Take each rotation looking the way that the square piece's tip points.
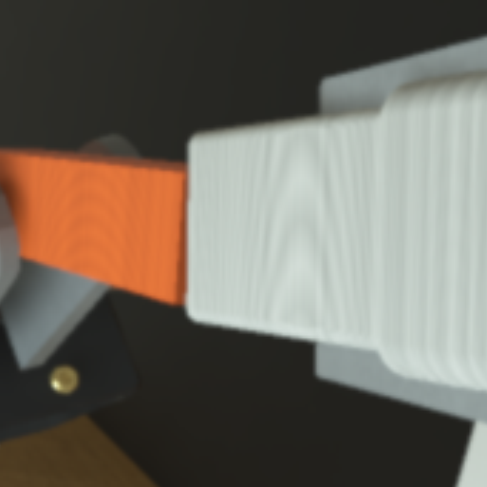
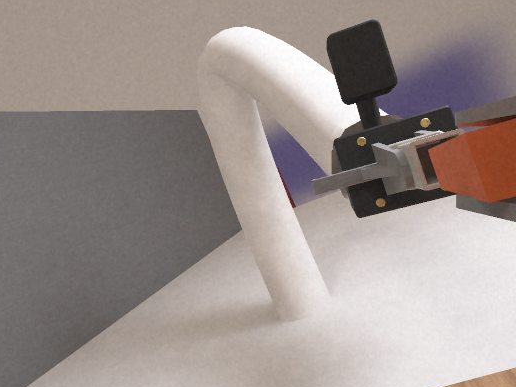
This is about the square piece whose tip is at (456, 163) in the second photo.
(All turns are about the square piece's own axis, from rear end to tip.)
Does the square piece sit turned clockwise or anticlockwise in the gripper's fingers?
Anticlockwise
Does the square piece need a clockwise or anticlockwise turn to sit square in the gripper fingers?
Clockwise
